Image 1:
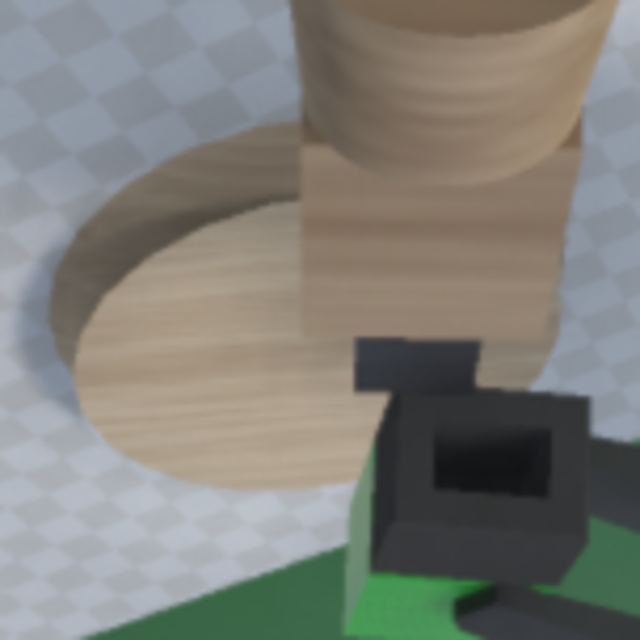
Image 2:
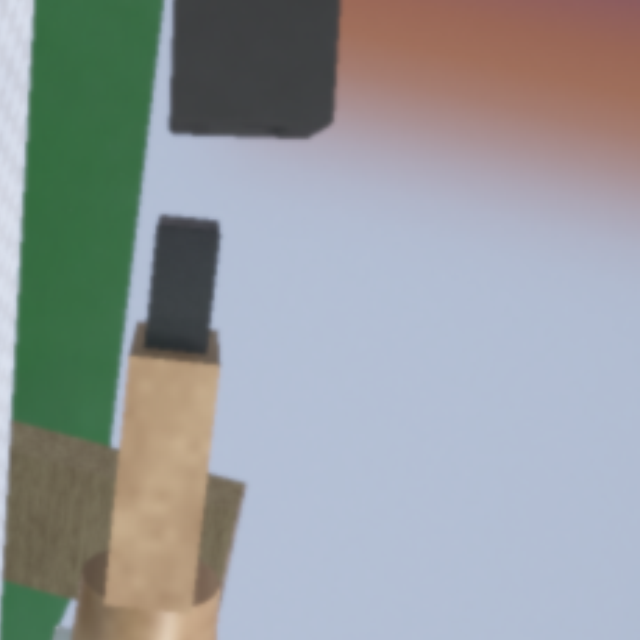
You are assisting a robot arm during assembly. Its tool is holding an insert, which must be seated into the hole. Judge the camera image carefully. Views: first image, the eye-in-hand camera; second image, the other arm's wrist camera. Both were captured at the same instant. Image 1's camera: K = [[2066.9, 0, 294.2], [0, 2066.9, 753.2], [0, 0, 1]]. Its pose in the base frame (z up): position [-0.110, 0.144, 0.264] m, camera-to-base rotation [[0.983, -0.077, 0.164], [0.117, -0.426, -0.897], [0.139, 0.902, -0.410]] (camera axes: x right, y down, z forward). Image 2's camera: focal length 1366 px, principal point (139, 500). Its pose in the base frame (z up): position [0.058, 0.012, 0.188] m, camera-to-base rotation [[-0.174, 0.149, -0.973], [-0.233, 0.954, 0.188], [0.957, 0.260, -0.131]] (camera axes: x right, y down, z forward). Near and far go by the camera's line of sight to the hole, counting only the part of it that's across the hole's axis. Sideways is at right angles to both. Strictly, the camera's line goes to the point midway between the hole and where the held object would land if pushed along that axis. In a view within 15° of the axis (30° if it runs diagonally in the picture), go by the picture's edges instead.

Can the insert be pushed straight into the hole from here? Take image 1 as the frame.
No. Tilt the insert's tail end 7° right, pivoting on its tip. Move the insert 9.1 mm right and 1.3 mm closer to the camera. Then guide it straight in.
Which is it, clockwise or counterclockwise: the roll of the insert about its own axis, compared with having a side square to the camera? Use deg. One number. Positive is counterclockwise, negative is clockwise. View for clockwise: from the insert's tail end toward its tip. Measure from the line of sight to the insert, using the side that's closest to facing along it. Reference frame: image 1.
5
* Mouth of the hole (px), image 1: (492, 458)
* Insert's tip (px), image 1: (413, 362)
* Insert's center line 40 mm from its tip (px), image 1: (446, 46)
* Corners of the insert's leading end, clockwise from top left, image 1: (357, 330), (469, 332), (469, 395), (356, 393)
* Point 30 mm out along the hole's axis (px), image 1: (576, 297)
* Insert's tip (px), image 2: (189, 222)
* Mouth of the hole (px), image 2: (245, 131)
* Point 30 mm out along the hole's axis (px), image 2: (229, 472)
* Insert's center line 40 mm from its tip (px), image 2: (146, 616)
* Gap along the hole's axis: 7.8 mm
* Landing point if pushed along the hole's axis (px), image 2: (192, 135)
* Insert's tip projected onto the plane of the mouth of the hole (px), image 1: (398, 402)
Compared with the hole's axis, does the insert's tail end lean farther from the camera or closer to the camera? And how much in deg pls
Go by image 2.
Farther, 6°
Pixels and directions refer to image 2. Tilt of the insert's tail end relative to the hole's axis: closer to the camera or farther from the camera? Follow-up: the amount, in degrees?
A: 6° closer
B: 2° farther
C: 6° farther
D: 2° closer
C
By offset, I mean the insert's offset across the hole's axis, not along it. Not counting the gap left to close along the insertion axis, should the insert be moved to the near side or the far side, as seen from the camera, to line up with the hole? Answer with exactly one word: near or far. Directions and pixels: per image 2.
near
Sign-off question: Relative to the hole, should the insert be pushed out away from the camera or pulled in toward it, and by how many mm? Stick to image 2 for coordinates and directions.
In toward the camera, 7.9 mm
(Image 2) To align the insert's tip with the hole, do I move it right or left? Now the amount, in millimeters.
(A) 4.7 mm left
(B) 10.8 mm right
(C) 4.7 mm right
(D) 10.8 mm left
C
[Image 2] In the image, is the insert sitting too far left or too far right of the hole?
Left
